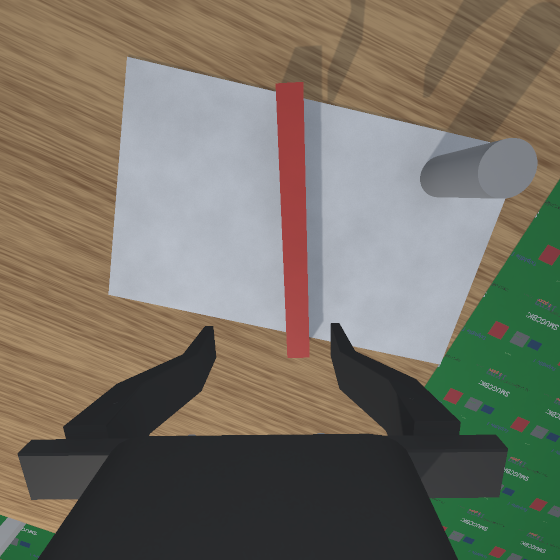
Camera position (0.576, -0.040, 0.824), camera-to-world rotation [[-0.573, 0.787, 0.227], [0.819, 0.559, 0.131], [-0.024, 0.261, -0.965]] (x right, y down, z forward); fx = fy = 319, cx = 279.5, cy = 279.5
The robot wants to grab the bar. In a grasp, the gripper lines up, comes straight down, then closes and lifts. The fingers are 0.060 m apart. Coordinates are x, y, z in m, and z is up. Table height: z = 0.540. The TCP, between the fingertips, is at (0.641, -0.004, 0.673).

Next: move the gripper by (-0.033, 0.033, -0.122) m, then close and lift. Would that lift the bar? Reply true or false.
false
